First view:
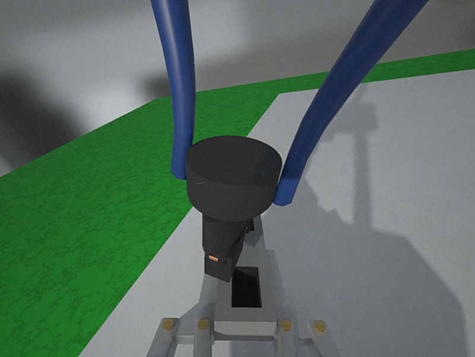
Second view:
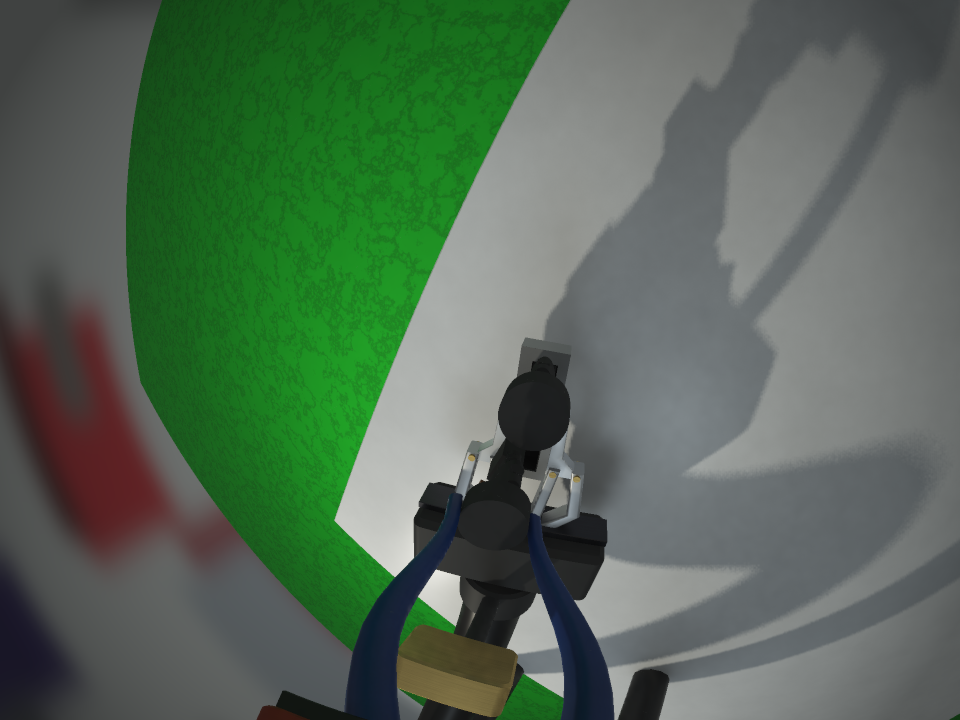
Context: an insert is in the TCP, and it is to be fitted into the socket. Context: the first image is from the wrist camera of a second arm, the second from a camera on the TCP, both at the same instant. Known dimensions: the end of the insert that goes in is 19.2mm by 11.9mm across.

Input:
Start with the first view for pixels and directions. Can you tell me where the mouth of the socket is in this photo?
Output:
[245, 285]

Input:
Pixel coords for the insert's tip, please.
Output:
[224, 261]

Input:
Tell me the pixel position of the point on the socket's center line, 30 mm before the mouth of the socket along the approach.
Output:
[250, 240]

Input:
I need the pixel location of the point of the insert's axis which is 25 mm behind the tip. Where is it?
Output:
[228, 224]

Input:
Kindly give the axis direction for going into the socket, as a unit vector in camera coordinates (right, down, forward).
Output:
[-0.04, 0.86, 0.50]

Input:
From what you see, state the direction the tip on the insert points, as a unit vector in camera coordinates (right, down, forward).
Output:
[-0.09, 0.83, 0.56]

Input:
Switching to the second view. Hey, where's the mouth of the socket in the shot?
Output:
[527, 455]

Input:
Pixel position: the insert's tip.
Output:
[508, 452]

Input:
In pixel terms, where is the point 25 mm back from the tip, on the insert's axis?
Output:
[502, 481]

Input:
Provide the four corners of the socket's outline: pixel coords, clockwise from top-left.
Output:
[520, 439], [541, 443], [535, 471], [514, 466]

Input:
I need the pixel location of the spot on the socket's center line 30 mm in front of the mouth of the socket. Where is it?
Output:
[520, 485]

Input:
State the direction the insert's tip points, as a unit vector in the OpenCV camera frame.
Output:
[0.18, -0.39, 0.90]

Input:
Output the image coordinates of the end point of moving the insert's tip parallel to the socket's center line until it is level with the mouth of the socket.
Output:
[511, 443]

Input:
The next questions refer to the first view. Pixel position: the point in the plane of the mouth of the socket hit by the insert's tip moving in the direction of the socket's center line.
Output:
[224, 274]

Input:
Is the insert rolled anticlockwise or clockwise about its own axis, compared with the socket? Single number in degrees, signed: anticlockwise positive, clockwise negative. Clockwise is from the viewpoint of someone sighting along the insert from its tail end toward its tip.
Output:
-19

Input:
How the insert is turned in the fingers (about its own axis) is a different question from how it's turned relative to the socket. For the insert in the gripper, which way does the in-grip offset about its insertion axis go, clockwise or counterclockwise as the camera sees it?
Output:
clockwise

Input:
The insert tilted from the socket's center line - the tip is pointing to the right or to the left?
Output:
left

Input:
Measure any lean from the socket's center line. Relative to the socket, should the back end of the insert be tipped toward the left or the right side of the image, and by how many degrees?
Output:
Toward the left side, 3 degrees

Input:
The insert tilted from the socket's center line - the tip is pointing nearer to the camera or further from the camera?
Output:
further

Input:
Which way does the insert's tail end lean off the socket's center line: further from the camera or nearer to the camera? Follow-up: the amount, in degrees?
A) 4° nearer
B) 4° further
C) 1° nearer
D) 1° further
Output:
A

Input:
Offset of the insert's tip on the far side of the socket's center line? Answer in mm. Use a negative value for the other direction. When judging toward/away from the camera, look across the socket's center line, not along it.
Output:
5.2

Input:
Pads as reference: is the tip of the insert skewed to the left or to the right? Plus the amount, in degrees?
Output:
5° right

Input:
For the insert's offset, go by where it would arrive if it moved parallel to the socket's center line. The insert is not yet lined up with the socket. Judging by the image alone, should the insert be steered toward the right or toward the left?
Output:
Toward the right

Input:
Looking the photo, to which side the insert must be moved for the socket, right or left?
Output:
Right

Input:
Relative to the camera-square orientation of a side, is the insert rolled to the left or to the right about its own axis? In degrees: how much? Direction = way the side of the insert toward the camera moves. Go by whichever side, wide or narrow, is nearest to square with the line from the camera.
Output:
17° left
